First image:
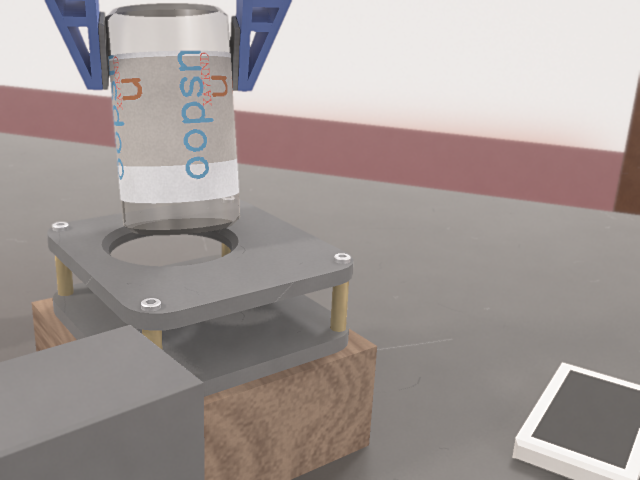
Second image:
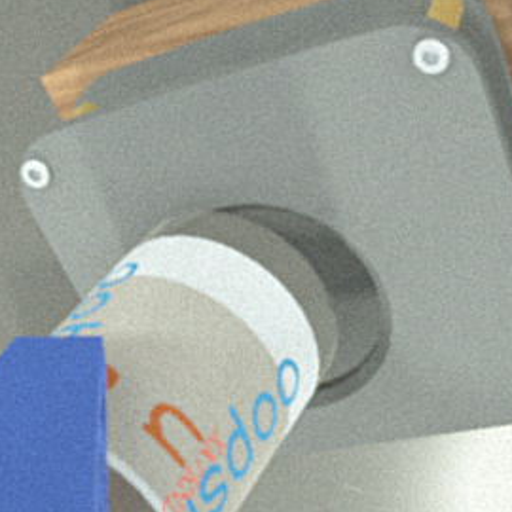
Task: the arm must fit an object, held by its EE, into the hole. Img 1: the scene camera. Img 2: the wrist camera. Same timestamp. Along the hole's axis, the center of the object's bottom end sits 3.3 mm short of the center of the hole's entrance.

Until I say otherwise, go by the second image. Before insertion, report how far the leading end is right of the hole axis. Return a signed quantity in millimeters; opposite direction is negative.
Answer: -5.4

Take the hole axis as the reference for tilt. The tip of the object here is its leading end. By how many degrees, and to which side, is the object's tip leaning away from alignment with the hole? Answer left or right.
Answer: 9 degrees, right

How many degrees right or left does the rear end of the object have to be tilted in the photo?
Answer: 9° right.

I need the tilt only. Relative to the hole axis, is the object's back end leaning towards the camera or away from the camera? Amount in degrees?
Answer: 6 degrees away

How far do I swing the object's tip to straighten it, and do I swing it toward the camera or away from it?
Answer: 6°, away from the camera

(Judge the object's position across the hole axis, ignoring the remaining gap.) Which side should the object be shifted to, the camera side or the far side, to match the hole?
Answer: The far side, 2.3 mm.

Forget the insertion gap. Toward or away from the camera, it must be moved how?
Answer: Away from the camera
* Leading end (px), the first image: (182,226)
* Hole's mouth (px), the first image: (171,240)
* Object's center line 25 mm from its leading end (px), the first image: (177,148)
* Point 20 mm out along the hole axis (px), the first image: (169,180)
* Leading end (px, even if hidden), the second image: (238,301)
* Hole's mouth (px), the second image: (268,313)
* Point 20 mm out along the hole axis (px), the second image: (237,385)
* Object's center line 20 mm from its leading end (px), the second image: (181,373)
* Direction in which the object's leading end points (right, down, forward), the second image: [0.45, -0.67, 0.59]
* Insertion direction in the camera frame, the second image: [0.27, -0.69, 0.67]
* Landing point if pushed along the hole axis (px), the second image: (243,290)
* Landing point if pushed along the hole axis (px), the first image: (183,235)

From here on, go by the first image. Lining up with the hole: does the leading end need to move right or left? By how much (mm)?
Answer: 3.8 mm left

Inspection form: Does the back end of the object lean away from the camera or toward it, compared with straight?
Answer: The back end leans 11° away from the camera.
